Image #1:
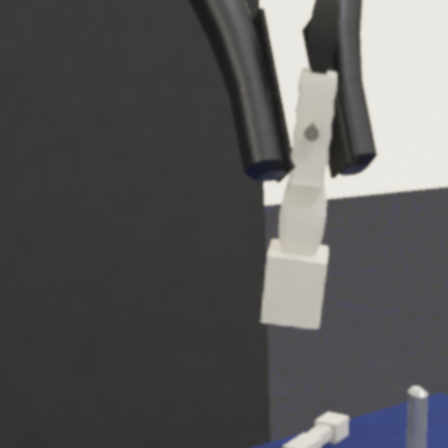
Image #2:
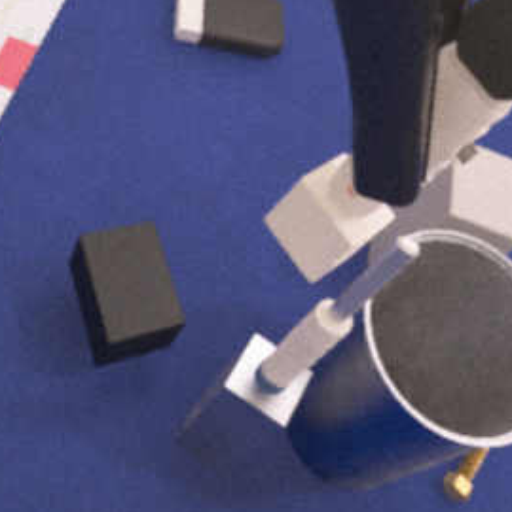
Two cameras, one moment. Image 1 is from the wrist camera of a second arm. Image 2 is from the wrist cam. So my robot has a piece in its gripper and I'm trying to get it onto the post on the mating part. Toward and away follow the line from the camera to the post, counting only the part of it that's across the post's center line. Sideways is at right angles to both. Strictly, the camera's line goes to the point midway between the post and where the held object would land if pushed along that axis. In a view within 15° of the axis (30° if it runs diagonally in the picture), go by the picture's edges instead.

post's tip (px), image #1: (418, 388)
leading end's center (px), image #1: (291, 316)
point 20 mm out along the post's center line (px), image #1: (421, 297)
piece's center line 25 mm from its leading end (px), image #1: (304, 202)
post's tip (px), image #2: (410, 243)
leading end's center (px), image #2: (308, 237)
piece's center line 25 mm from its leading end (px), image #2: (381, 167)
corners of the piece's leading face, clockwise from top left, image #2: (261, 219), (306, 192), (352, 254), (310, 285)
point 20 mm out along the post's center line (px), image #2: (457, 199)
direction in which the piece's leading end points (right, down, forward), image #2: [-0.50, 0.58, 0.65]
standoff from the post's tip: 12.6 mm
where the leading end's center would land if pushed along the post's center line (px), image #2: (284, 265)
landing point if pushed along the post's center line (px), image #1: (292, 371)
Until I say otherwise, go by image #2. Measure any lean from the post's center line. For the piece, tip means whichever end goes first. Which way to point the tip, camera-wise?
Away from the camera.
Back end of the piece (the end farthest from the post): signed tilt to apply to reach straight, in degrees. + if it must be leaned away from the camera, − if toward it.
-7°
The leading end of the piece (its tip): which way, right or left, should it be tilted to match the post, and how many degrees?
Right, 4°
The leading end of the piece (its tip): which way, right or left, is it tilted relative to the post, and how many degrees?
Left, 4°
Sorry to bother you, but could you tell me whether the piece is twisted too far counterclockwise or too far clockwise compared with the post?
Clockwise
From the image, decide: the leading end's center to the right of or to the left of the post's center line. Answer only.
left
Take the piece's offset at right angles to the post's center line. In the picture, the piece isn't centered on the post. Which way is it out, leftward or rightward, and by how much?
Leftward, 15.2 mm
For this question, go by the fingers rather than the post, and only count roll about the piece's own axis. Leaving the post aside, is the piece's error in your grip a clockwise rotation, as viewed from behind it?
Yes
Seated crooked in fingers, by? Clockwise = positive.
+24°
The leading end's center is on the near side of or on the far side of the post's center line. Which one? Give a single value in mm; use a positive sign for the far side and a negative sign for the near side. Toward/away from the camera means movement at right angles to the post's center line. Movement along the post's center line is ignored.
-25.1
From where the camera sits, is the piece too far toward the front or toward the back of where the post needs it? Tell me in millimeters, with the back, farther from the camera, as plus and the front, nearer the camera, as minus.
-25.1 mm
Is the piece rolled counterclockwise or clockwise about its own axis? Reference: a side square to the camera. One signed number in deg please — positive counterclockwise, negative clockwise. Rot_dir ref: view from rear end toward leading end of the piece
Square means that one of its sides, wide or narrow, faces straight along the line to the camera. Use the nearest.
-8
